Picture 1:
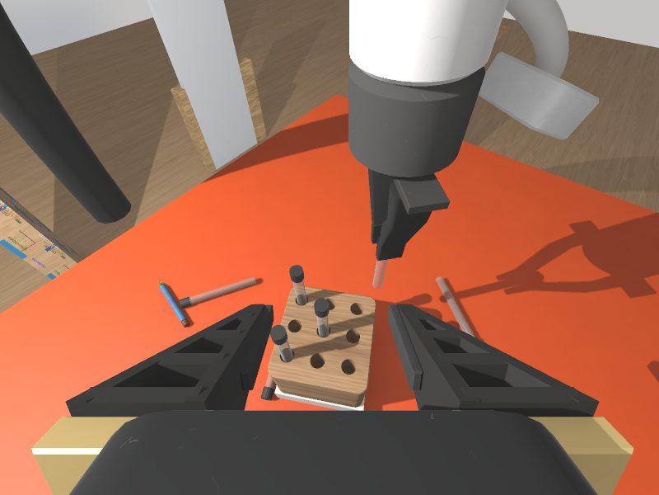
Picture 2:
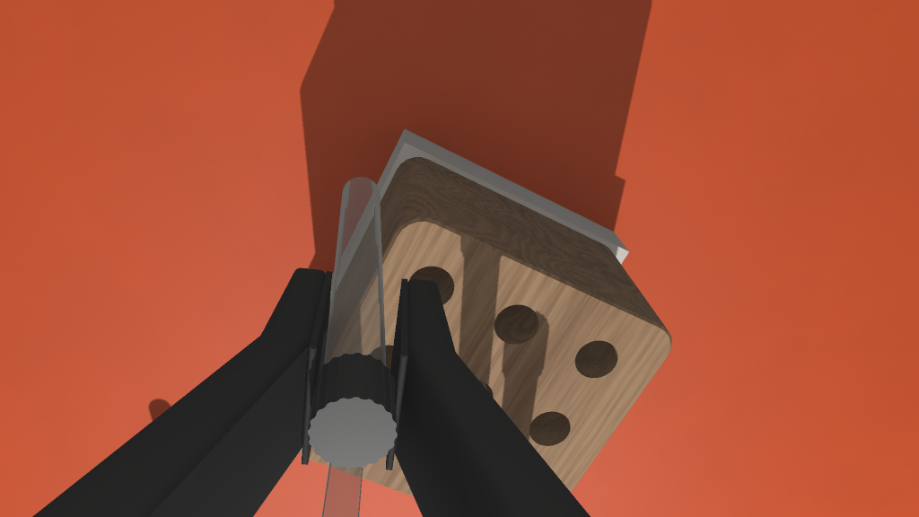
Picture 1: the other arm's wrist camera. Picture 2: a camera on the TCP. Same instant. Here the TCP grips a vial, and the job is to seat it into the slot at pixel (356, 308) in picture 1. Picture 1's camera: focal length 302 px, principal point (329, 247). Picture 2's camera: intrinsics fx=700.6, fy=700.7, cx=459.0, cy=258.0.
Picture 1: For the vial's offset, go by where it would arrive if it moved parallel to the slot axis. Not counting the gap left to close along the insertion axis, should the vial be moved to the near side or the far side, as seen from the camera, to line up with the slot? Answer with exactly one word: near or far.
near
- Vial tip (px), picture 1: (377, 285)
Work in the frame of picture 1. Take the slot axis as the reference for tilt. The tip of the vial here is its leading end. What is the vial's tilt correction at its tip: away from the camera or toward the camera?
The tip needs 3° toward the camera.
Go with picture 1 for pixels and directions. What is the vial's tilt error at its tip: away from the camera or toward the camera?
The tip is off by 3° away from the camera.
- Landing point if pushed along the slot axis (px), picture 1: (377, 285)
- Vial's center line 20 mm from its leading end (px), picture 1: (379, 275)
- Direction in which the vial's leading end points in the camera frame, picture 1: [0.03, 0.56, 0.83]
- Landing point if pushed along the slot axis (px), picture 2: (361, 191)
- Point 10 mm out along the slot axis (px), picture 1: (357, 304)
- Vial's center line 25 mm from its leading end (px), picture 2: (359, 228)
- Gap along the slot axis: 1.8 mm
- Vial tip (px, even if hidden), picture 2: (361, 193)
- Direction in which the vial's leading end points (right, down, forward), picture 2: [-0.11, -0.42, 0.90]
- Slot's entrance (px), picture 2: (431, 287)
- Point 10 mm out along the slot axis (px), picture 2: (432, 302)
